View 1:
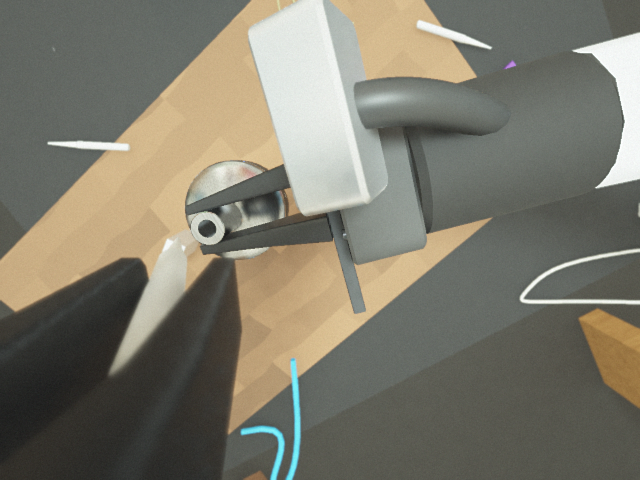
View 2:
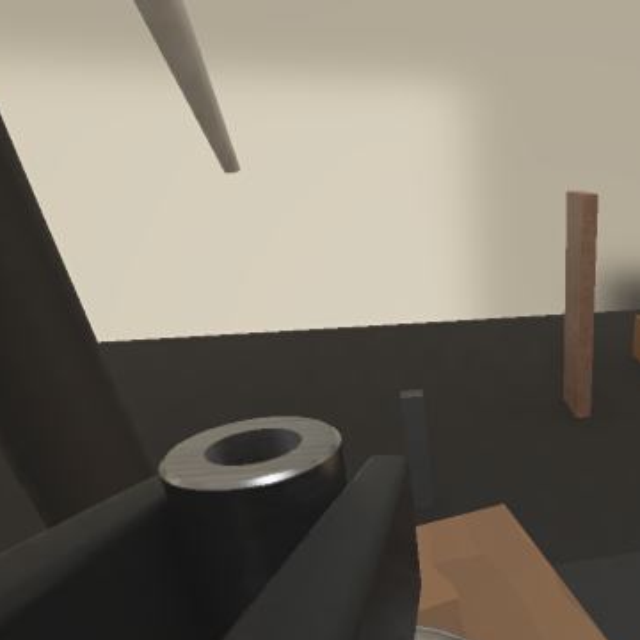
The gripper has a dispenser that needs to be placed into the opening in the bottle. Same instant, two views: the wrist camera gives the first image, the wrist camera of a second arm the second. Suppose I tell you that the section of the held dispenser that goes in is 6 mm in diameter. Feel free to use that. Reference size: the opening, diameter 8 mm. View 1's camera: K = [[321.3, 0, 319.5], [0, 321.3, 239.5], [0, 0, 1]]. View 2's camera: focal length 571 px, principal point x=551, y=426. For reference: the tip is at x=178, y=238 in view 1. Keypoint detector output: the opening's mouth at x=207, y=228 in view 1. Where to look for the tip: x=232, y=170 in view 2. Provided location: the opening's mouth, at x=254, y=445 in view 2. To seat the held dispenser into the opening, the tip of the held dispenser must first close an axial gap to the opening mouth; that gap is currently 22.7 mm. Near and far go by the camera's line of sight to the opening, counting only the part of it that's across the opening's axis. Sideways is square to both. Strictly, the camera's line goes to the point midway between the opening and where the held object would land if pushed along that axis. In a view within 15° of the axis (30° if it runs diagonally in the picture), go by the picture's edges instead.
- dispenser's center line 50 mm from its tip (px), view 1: x=167, y=281
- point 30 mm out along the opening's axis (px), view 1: x=177, y=246
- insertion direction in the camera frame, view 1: [0.00, -0.23, 0.97]
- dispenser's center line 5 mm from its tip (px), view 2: x=201, y=99
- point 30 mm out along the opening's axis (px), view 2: x=168, y=54
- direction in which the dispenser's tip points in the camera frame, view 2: [0.06, 0.72, 0.69]
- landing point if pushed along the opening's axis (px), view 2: x=284, y=435
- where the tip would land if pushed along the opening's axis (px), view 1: x=200, y=226

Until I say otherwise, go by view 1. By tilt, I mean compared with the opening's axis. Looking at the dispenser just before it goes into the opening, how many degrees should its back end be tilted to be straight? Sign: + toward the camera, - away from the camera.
-19°

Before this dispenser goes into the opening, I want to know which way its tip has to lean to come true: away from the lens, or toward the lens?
Toward the lens

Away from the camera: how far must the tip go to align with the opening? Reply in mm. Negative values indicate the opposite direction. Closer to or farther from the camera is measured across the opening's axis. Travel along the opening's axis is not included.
-2

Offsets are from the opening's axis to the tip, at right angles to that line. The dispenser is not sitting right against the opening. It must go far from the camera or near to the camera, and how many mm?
Near to the camera, by 2 mm.
